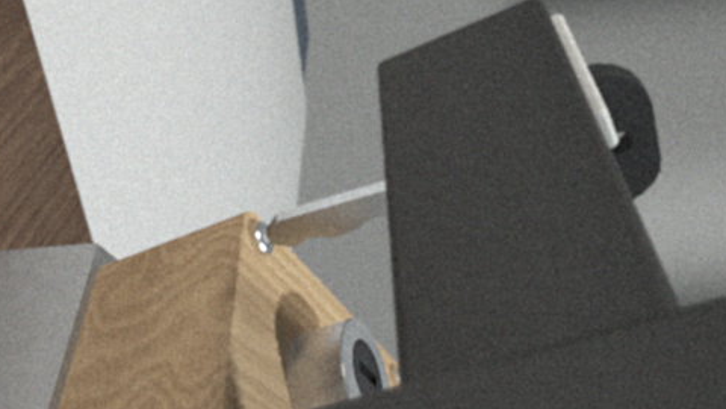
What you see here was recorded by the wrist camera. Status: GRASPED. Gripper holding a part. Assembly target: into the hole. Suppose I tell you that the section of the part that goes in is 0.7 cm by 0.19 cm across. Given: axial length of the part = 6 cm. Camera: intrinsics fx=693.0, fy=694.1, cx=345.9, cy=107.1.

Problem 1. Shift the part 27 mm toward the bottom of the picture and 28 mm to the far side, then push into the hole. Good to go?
No. Swing the part's tail end 3° toward the top of the picture and 4° to the near side, pivoting on its tip. Twist it 2° counterclockwise, as seen from its tail end. Then make that move, and guide it straight in.
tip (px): (269, 235)
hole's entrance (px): (367, 374)
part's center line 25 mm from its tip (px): (418, 193)
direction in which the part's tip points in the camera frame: [-0.93, 0.30, 0.22]
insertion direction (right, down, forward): [-0.89, 0.36, 0.28]
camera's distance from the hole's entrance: 13.9 cm
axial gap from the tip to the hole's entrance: 2 mm
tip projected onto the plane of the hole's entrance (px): (259, 239)
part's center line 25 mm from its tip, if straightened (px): (412, 183)
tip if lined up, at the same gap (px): (376, 371)
